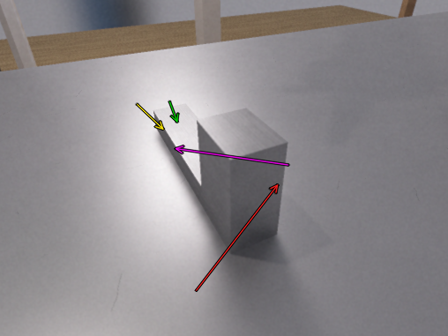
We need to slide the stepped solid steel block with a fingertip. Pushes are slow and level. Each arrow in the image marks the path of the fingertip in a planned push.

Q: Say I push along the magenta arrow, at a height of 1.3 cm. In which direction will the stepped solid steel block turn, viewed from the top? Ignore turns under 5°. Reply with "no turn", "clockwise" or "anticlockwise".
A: anticlockwise
